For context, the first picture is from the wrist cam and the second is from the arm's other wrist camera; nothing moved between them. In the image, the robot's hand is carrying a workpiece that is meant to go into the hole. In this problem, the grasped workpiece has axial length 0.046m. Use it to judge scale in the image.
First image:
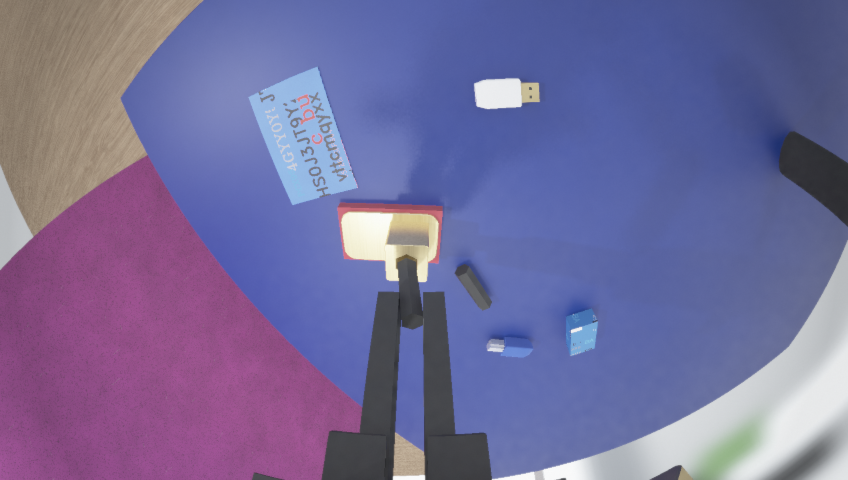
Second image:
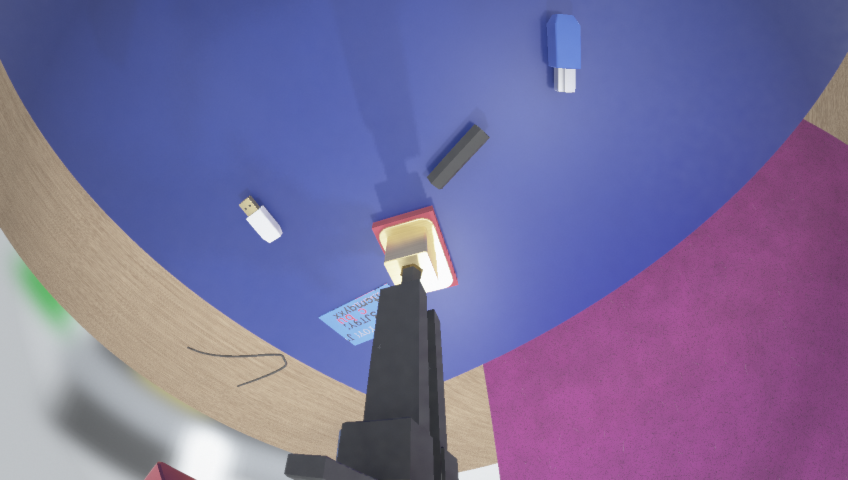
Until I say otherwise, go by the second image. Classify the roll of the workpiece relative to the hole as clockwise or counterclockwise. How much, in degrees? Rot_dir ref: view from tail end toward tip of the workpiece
2° counterclockwise

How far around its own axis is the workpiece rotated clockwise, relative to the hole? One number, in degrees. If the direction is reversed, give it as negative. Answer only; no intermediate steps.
-2

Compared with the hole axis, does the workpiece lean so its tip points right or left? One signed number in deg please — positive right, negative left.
3
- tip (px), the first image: (406, 266)
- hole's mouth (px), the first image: (406, 264)
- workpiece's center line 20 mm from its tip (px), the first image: (408, 288)
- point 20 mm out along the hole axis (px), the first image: (404, 285)
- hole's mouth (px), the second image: (411, 272)
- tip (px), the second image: (411, 274)
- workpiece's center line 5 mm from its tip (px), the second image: (410, 279)
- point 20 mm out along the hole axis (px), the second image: (411, 294)
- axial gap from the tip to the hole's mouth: 2 mm
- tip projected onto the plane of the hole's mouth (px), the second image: (411, 272)
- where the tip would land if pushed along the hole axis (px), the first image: (406, 264)
